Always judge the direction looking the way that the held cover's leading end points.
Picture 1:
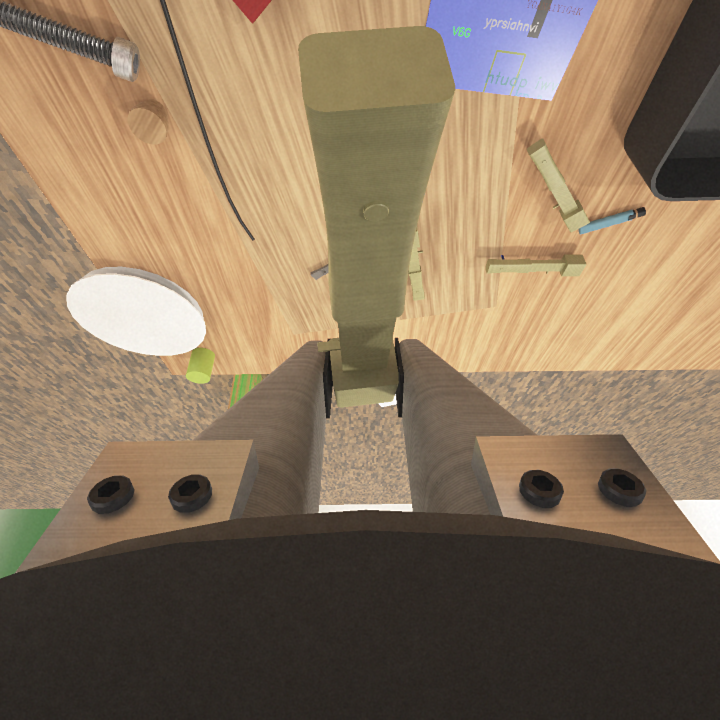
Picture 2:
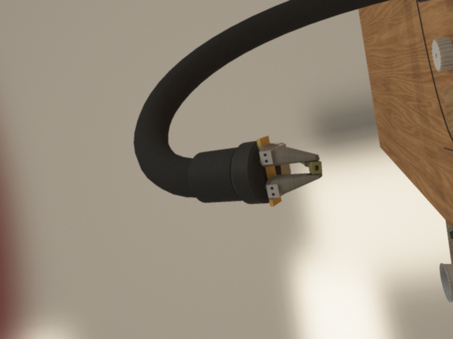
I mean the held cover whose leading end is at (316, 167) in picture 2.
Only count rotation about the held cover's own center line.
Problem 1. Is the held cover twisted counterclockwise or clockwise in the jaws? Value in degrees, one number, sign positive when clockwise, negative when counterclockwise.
-6
